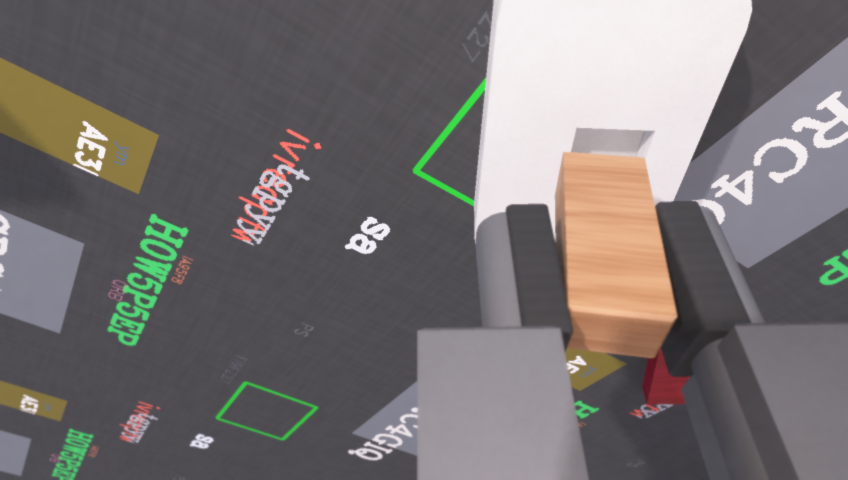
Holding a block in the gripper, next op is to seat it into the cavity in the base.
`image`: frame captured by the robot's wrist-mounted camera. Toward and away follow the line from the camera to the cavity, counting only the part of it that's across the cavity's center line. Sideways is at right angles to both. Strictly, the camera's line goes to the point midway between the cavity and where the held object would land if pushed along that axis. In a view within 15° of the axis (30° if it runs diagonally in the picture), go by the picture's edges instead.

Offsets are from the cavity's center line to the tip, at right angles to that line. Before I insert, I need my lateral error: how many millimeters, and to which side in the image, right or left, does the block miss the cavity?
3.6 mm, left
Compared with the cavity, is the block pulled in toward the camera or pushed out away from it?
Pulled in
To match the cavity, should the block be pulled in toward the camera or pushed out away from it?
Pushed out
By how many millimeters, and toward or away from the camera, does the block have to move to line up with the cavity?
3.7 mm away from the camera.
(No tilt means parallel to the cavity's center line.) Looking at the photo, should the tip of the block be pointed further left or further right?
It should be pointed further left.
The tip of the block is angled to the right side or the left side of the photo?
It is angled to the right side.
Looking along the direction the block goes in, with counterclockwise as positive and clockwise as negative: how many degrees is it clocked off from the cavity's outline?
2°
